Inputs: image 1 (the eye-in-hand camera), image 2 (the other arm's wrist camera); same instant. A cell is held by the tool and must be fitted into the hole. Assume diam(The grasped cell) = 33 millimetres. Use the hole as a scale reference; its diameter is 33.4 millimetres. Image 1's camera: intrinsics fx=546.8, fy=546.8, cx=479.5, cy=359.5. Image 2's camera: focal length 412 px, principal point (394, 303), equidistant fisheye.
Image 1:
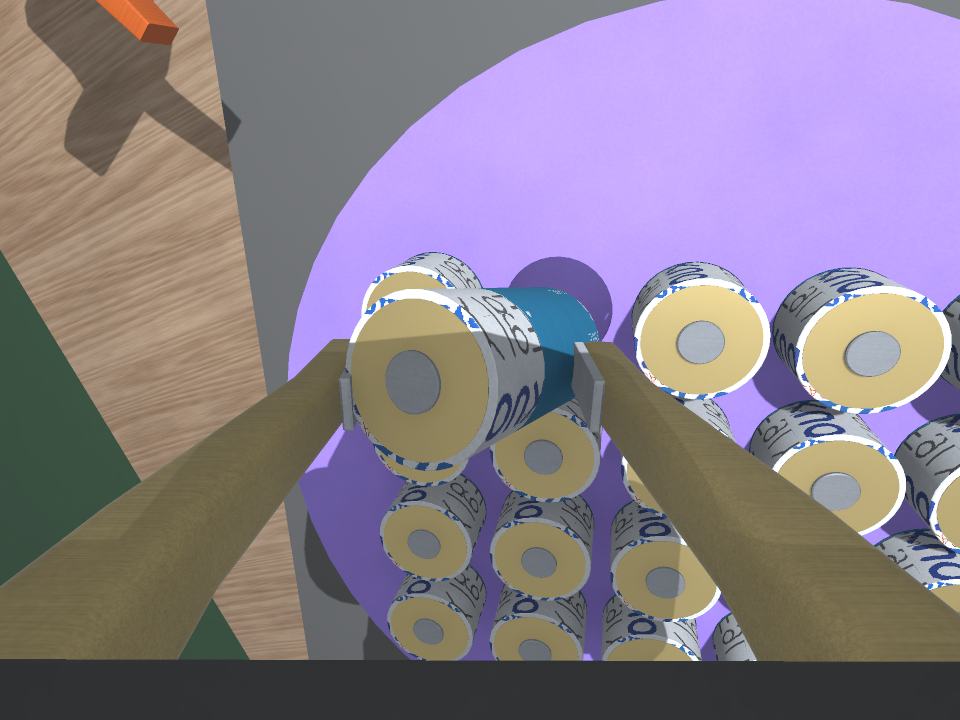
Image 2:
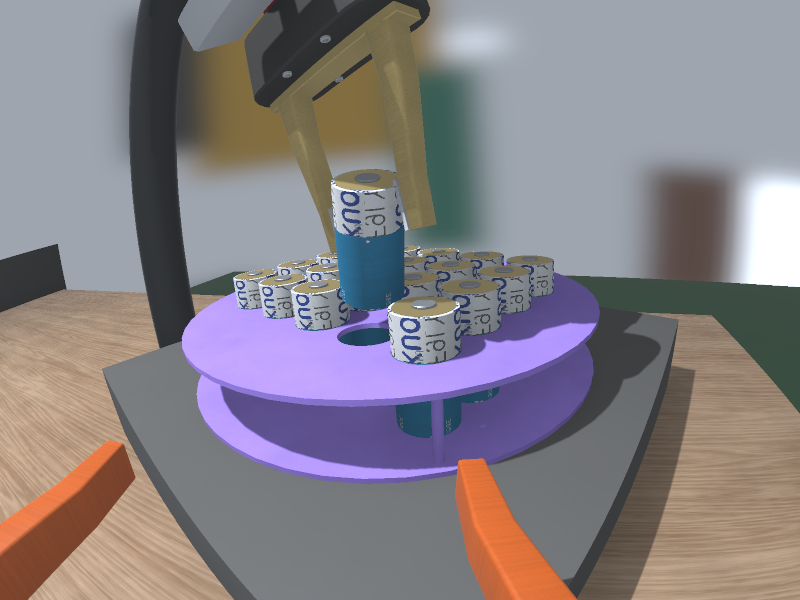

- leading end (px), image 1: (541, 347)
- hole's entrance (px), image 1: (556, 310)
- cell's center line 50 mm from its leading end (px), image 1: (446, 373)
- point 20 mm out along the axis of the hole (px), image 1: (549, 329)
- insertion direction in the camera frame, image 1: [0.23, -0.35, 0.91]
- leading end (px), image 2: (372, 292)
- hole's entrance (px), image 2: (368, 333)
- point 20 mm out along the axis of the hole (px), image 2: (364, 297)
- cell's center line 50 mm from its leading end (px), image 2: (368, 201)
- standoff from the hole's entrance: 22.1 mm
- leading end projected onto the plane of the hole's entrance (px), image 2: (376, 331)
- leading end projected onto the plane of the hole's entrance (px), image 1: (550, 324)

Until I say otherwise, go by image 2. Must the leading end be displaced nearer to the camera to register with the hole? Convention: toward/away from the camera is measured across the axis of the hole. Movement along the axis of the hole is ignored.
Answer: yes

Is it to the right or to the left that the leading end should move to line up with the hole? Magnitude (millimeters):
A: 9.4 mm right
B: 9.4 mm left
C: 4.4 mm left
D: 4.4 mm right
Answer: C

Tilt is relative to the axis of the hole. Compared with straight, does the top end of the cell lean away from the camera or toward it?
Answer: toward

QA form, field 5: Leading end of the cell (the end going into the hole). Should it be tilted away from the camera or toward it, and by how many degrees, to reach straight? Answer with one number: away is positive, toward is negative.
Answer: -19.0°

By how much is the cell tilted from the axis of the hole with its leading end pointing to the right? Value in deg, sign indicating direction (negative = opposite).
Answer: -1.7

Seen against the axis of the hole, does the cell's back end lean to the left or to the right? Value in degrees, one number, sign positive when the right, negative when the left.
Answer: 1.7
